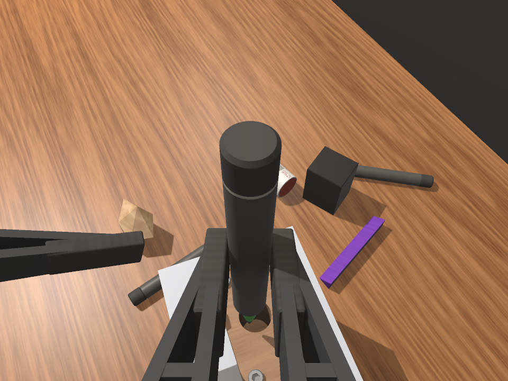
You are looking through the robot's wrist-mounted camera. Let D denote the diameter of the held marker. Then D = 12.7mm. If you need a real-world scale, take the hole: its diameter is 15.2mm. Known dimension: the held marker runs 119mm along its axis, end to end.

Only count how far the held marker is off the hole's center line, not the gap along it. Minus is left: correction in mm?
2.4 mm
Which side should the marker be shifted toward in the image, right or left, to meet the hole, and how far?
Right, 2.4 mm
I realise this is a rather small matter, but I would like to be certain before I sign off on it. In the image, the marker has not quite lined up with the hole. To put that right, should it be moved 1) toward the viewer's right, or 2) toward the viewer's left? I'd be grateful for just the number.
1
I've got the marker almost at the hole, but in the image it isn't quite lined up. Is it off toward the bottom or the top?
bottom
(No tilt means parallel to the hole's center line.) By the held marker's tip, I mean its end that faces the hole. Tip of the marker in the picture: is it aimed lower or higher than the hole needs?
lower
